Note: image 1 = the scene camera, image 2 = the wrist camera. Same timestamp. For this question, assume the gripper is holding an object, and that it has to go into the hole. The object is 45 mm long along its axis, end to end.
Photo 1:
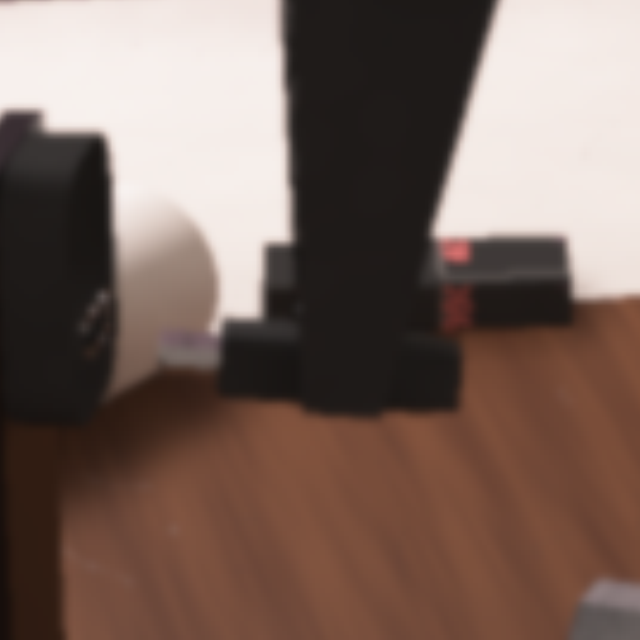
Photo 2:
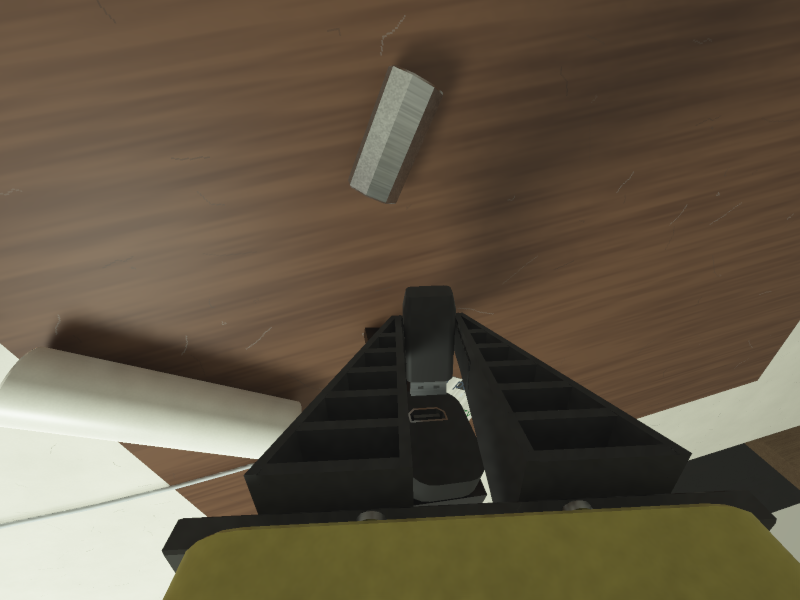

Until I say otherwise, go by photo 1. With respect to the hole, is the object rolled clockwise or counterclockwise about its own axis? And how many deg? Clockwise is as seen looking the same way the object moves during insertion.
11° clockwise
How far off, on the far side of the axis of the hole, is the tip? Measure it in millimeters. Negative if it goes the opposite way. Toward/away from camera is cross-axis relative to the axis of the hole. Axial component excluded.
2.0
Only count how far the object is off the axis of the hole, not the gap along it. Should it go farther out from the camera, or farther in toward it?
Farther in toward the camera, 2.0 mm.
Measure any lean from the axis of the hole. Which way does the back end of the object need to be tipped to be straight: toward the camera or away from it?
The back end needs to be tipped toward the camera.
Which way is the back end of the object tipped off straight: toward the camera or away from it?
The back end is tipped away from the camera.
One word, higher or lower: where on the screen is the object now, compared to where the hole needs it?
lower
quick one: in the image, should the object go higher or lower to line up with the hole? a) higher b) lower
a
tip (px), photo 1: (158,351)
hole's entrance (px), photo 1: (97,325)
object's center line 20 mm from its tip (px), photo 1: (293,362)
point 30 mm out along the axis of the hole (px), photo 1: (297,331)
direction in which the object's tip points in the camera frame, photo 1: [-0.99, -0.10, -0.11]
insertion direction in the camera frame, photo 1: [-0.99, -0.02, 0.10]
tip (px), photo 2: (427,391)
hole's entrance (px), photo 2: (427,414)
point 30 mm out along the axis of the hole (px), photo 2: (445,359)
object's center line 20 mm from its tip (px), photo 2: (428,350)
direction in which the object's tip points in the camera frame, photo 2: [0.03, 0.89, 0.45]
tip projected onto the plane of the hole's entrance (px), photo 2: (423,406)
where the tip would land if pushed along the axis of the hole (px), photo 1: (98,349)
